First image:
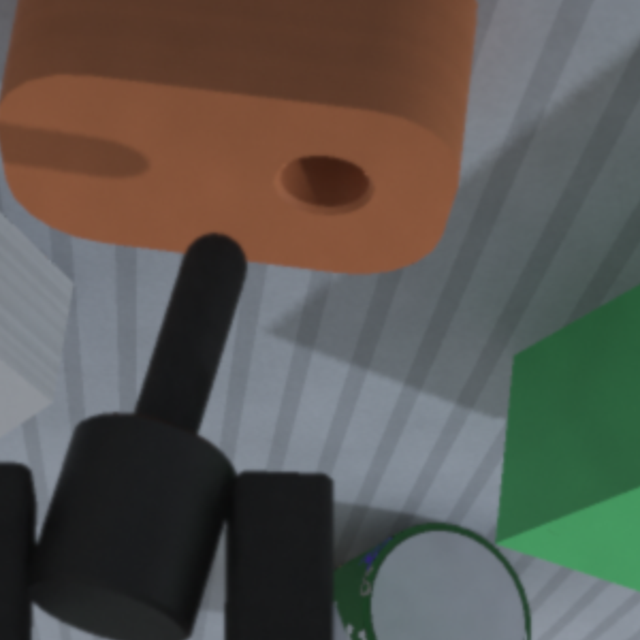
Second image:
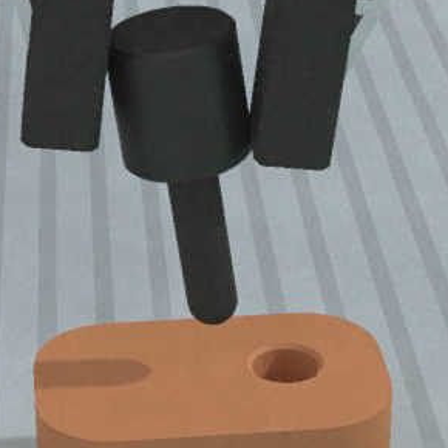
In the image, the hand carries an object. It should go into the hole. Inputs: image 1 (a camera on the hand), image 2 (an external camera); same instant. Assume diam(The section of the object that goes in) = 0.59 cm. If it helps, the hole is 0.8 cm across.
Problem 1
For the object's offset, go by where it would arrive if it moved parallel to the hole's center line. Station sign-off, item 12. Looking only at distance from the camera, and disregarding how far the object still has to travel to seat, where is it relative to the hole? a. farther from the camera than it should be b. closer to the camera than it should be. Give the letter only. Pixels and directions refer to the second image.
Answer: b

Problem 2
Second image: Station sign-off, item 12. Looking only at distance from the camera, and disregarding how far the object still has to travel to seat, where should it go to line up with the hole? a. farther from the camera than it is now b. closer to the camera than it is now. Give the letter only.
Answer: a

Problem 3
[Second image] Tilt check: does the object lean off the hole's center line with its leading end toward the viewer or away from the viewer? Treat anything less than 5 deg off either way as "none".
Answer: none

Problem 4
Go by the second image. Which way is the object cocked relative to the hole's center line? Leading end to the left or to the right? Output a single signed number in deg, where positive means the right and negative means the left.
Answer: 8

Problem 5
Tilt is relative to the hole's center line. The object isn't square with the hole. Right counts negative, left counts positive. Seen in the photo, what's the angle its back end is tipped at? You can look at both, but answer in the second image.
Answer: 8°

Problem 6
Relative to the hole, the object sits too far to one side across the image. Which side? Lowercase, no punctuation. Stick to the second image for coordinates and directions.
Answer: left

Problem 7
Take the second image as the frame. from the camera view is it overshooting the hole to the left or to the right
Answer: to the left
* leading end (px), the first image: [223, 239]
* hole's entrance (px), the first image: [323, 186]
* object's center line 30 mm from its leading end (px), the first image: [128, 542]
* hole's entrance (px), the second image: [285, 362]
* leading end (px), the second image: [215, 321]
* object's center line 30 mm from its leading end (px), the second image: [177, 85]
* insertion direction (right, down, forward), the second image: [0.01, 0.90, 0.44]
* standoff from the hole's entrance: 6.3 mm
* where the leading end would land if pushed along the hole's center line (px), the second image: [216, 368]
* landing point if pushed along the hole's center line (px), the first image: [232, 177]

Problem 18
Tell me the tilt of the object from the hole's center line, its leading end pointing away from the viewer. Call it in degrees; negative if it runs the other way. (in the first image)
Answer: 1

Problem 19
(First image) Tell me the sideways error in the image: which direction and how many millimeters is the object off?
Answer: Left, 8.3 mm

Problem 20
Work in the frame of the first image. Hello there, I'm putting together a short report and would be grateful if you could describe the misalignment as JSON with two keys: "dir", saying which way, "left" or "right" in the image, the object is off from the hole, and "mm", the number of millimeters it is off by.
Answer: {"dir": "left", "mm": 8.3}
